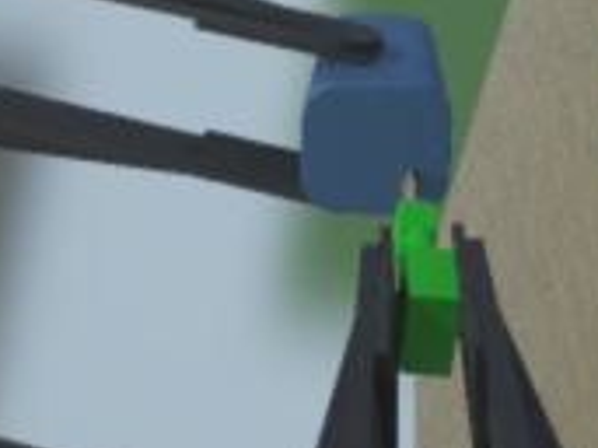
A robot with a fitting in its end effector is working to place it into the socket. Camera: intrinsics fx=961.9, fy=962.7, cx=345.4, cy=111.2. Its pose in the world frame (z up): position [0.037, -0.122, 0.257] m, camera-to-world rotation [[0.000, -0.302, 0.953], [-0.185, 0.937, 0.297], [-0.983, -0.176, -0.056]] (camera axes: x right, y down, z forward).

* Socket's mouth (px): [413, 183]
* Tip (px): [408, 181]
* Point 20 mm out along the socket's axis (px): [416, 230]
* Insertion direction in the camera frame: [0.04, -0.30, 0.95]
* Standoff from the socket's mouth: 0.2 mm
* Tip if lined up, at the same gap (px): [413, 184]
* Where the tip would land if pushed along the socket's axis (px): [408, 180]
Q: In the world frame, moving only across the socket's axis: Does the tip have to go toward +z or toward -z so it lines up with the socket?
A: -z
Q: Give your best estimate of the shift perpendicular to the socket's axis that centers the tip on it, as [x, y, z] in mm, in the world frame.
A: [0.0, 0.4, -1.0]
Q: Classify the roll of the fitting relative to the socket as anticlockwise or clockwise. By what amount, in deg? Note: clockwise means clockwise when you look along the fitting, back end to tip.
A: Hard to tell from this view: probably between 27 degrees clockwise and 12 degrees anticlockwise. I'd look again from closer, or from another side.
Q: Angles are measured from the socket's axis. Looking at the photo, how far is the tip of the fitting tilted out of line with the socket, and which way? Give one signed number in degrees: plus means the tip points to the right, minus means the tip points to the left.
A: -2°
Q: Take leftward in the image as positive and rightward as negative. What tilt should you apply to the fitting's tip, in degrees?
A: -2°
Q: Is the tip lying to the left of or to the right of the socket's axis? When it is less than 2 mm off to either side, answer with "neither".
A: neither
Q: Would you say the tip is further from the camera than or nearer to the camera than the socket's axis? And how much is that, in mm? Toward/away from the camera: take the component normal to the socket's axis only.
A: 0.7 mm nearer
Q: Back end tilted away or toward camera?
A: away
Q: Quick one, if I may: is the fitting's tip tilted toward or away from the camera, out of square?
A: Toward
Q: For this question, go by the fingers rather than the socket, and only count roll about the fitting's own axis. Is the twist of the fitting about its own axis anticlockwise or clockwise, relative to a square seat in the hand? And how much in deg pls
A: Unclear from this view: somewhere between 23 degrees clockwise and 16 degrees anticlockwise. I'd look again from closer, or from another side.
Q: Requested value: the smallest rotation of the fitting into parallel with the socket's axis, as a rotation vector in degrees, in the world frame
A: [0, 2, 2]
